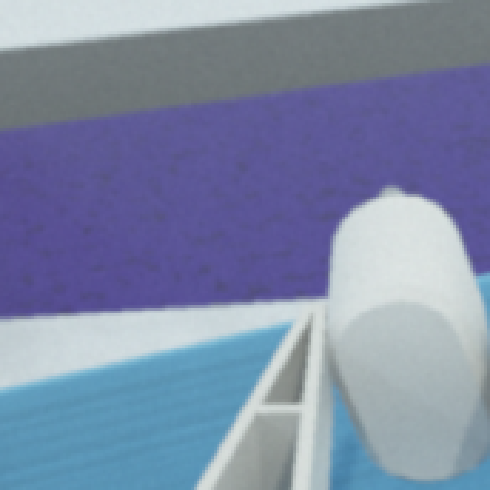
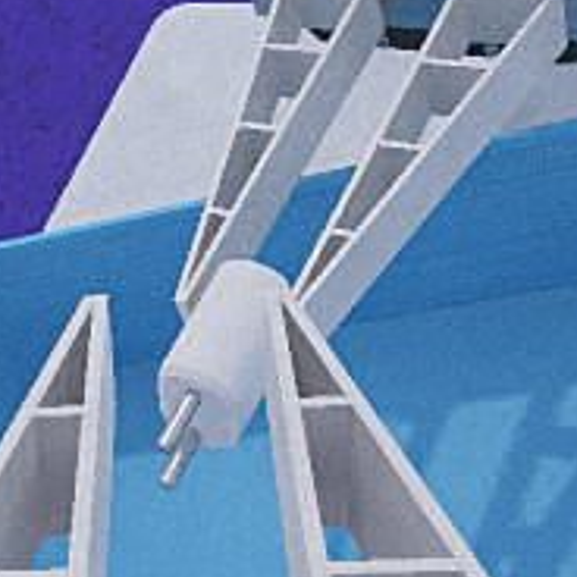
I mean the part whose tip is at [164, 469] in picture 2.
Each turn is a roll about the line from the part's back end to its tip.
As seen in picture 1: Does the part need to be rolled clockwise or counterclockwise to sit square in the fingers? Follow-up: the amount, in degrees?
17° clockwise

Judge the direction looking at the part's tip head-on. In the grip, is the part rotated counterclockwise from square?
no

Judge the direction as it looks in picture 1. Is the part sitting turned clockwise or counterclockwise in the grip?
counterclockwise
